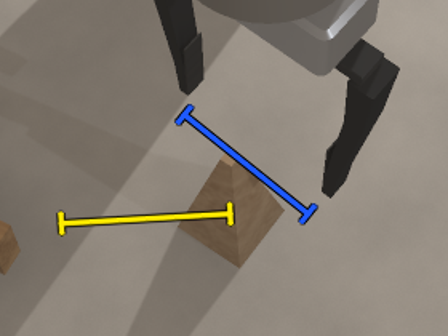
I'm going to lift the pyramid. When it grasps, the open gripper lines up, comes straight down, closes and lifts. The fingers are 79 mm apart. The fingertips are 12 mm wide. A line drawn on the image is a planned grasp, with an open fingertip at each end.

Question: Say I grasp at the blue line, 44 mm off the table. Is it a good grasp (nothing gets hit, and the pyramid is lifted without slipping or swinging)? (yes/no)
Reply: yes
